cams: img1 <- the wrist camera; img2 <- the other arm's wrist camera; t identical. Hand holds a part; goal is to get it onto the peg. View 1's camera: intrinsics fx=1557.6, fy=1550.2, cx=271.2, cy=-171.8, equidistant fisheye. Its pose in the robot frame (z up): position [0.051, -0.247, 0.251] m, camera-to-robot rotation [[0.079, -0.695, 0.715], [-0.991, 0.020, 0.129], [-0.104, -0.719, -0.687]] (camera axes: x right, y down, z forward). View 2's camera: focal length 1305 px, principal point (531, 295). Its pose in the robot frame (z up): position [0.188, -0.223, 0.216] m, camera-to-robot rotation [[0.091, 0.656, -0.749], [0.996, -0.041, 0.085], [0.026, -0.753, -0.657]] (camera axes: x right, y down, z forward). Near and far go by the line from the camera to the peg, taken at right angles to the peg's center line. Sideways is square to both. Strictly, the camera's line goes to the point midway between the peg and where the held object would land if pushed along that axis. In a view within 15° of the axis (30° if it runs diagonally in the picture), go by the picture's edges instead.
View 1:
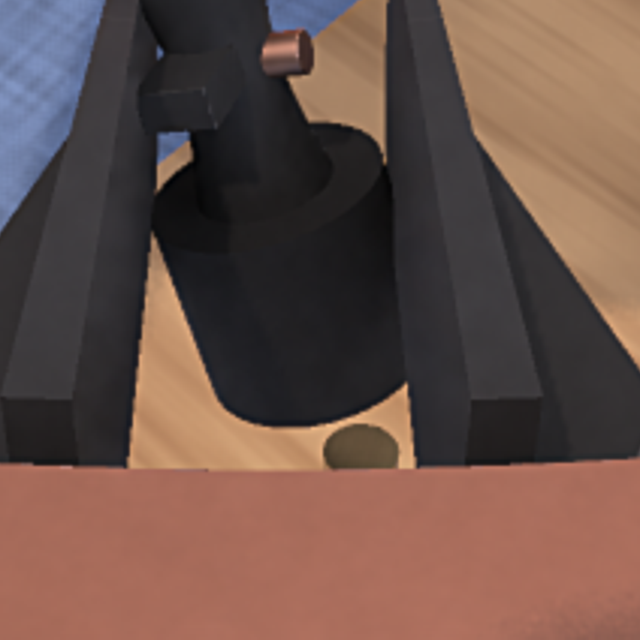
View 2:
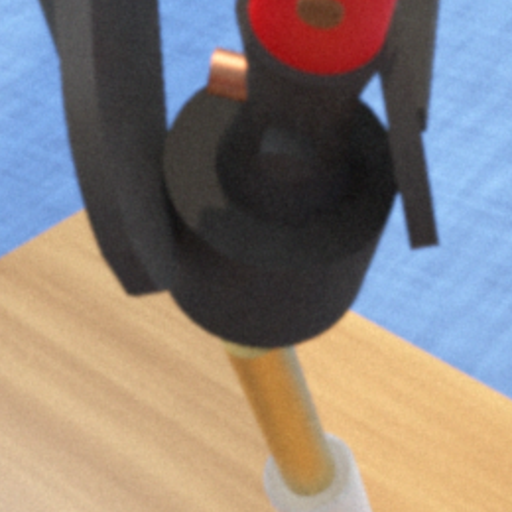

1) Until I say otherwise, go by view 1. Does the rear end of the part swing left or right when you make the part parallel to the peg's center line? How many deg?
Right, 15.7 deg

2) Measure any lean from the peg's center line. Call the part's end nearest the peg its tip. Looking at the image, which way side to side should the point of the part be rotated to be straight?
Left

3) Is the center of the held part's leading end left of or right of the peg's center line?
Left

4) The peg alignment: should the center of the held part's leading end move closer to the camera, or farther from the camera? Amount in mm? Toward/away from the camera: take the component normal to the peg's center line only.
Farther, 0.3 mm

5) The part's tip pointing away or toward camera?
toward

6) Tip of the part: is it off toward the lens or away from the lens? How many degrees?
Toward the lens, 9.1°
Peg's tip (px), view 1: (361, 451)
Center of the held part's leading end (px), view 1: (322, 357)
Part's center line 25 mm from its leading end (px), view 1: (226, 67)
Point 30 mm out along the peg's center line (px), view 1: (372, 159)
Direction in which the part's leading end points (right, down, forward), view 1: [0.27, 0.92, 0.27]
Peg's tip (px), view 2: (252, 329)
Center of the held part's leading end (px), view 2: (263, 255)
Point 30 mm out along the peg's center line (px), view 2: (168, 117)
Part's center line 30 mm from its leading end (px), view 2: (309, 54)
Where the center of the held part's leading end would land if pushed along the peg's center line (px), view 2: (287, 322)
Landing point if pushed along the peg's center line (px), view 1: (321, 453)
